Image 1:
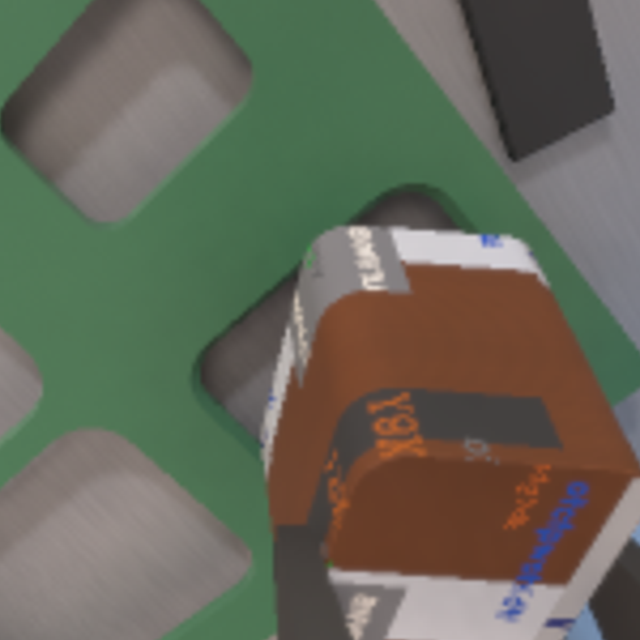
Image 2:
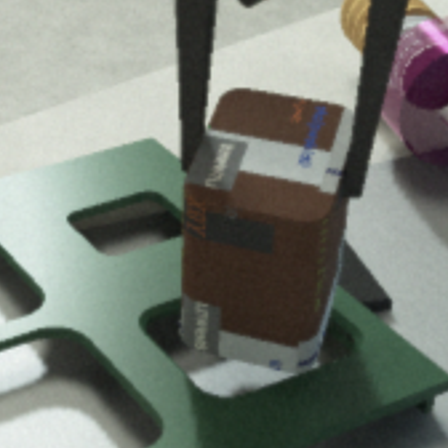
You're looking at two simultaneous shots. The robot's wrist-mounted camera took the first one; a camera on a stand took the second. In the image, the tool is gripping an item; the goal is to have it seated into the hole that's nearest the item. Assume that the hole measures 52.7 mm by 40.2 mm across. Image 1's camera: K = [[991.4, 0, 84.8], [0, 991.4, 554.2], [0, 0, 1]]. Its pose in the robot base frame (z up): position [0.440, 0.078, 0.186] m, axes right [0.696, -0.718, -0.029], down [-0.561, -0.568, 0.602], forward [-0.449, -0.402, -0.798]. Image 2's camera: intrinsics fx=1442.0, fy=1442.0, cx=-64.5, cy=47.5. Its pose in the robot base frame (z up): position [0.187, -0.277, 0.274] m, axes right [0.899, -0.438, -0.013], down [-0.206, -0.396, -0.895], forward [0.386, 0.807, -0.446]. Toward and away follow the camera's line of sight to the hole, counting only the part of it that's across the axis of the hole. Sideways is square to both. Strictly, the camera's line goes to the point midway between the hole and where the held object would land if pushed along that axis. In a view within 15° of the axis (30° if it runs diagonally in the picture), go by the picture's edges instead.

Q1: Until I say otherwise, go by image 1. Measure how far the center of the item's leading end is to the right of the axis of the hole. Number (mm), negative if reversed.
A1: 3.8

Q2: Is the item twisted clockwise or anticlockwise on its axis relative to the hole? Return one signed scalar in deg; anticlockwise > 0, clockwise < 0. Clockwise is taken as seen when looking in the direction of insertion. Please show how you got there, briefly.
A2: Across its leading end, its midline runs from [280, 352] to [491, 367]
Matched to the hole, that would run from [321, 293] to [444, 419]
So it's rolled about 40° anticlockwise
Answer: 40

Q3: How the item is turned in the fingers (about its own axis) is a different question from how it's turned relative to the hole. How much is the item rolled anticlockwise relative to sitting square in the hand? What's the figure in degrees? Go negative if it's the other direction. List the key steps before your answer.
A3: Across its leading end, its midline runs from [280, 352] to [491, 367]
Square in the fingers, that would run from [279, 360] to [494, 359]
So it's rolled about 5° clockwise
Answer: -5

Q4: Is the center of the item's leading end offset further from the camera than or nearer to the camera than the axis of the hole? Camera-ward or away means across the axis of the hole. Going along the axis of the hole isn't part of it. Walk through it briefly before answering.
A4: Image 1: leading end at [386, 360], hole at [360, 356]
Image 2: leading end at [262, 299], hole at [249, 329]
Let g be the gap along the axis, d the offset away from image 1's camera, and s the offset to the right in image 1
s ≈ 3.8 mm
In image 1 it looks 2.6 mm out along the axis: 0.48 g + 0.88 d - 0.02 s = 2.6
In image 2 it looks 8.9 mm out along the axis: 0.8 g - 0.54 d + 0.26 s = 8.9
Solving: g = 8.7 mm, d = -1.7 mm
Answer: nearer

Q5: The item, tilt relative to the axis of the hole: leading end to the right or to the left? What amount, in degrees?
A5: right, 6°

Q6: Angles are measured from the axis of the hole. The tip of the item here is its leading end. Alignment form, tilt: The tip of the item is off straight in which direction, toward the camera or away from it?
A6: The tip is off straight by 8° toward the camera.

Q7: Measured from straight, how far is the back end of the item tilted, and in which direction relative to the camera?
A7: 8°, away from the camera
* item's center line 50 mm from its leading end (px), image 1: [443, 566]
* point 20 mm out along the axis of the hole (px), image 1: [382, 407]
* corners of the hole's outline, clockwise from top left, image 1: [183, 377], [416, 175], [544, 333], [315, 501]
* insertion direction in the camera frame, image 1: [0.03, -0.60, 0.80]
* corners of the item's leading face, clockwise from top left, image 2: [219, 229], [345, 255], [311, 379], [174, 345]
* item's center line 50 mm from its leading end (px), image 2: [271, 167]
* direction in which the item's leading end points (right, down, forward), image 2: [0.08, 0.81, 0.58]
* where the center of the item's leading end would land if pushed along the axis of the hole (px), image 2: [259, 324]
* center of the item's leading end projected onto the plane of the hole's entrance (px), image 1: [376, 339]
